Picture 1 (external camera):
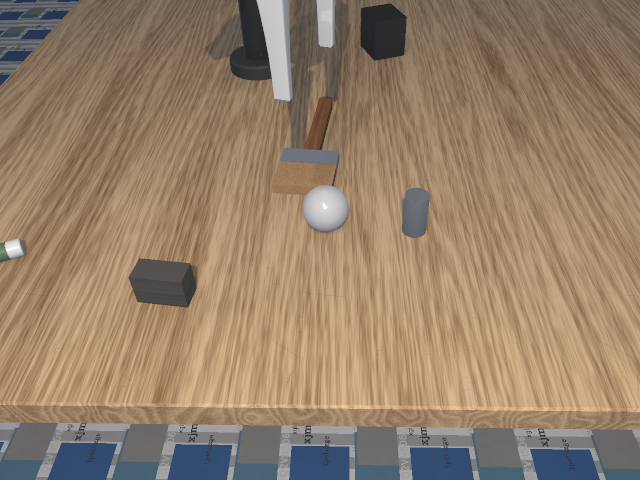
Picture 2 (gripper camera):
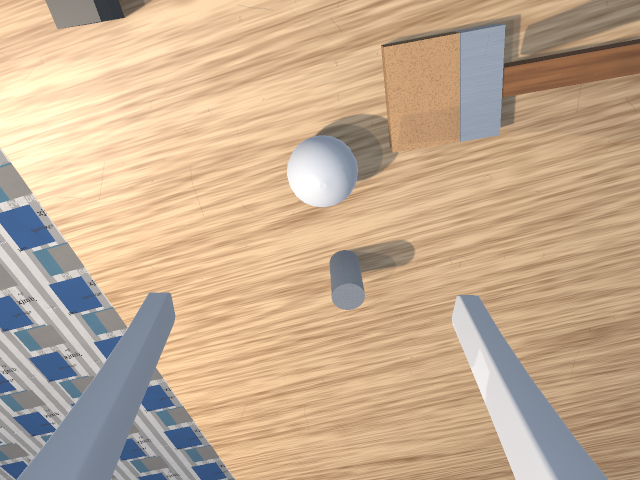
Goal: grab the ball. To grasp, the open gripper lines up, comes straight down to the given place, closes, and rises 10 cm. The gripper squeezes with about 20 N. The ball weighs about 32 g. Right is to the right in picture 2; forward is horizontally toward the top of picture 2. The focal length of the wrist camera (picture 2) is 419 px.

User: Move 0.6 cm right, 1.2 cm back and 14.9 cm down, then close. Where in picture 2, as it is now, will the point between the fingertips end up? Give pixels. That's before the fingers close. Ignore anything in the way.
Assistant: (322, 174)

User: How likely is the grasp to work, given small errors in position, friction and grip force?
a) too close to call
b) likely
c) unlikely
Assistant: b

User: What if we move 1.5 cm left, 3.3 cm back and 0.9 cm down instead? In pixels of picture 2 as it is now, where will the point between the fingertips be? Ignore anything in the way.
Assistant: (278, 355)

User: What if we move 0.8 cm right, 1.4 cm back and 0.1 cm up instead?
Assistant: (338, 337)

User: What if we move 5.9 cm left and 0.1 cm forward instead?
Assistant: (140, 306)

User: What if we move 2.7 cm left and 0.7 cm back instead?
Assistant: (236, 323)

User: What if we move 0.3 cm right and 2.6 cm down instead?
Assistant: (321, 264)

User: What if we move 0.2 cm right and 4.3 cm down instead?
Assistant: (319, 241)

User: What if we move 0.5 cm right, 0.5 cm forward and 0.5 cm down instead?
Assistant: (330, 284)

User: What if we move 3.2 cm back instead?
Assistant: (315, 371)
